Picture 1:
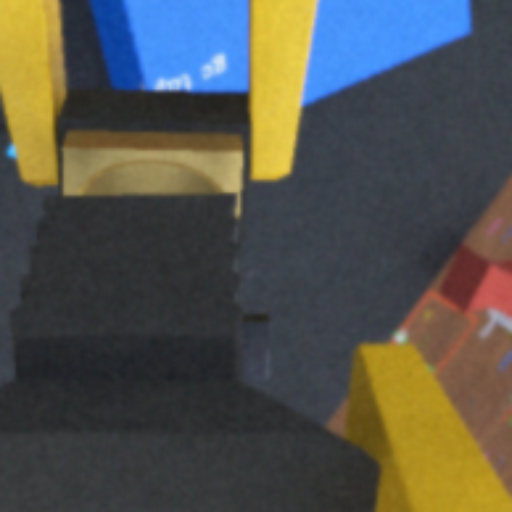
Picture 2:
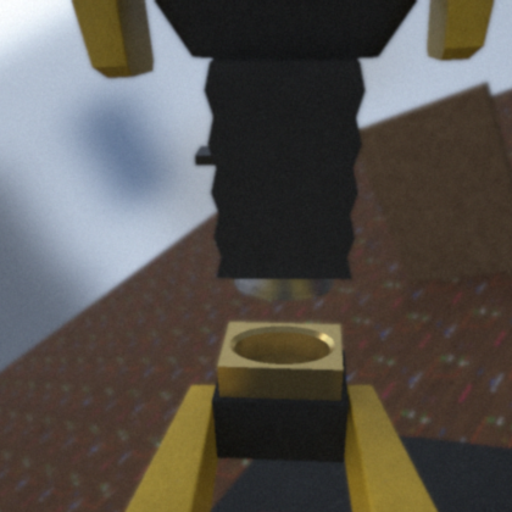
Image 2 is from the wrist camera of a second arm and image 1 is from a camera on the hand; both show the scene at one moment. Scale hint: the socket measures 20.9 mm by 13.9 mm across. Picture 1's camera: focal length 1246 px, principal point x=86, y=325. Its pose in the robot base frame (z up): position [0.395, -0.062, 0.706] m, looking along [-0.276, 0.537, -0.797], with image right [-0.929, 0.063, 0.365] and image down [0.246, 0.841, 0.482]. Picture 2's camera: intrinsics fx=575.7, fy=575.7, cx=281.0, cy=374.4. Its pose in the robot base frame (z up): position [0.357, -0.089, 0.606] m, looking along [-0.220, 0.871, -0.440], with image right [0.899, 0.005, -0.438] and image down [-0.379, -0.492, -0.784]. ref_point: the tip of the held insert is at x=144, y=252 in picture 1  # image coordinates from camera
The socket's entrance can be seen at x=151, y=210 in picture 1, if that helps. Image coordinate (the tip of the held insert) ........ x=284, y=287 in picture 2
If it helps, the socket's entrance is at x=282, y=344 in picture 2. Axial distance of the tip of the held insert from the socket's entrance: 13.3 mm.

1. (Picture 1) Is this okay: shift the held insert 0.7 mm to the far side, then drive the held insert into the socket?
Not yet. That move goes the wrong way. Turn the held insert 2.5° clockwise, as seen from its rear end. Move the held insert 0.7 mm to the near side. Then slide it straight in.
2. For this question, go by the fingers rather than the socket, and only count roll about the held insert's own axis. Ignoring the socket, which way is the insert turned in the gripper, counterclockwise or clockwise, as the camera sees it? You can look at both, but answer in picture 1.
It's turned counterclockwise in the gripper.
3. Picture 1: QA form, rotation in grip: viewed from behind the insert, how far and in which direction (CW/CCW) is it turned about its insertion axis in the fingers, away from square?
2.3° CCW
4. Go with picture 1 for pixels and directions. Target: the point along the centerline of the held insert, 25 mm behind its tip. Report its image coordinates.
x=135, y=344
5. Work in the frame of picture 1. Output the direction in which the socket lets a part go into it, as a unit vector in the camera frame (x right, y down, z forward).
[0.08, -0.47, 0.88]
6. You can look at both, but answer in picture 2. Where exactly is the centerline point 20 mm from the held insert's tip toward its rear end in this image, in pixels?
x=284, y=187
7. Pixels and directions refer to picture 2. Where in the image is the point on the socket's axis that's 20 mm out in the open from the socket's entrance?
x=281, y=257
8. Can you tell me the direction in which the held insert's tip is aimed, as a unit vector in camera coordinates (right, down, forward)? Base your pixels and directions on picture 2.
[0.00, 0.84, 0.54]
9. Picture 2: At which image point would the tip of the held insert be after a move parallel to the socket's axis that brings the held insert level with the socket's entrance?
x=284, y=342
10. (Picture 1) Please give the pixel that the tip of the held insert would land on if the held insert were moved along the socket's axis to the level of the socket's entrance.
x=147, y=215
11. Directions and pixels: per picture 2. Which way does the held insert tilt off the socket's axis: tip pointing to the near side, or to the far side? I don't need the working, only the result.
near side
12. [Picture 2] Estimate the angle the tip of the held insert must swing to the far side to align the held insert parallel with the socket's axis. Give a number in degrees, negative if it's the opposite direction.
1.6
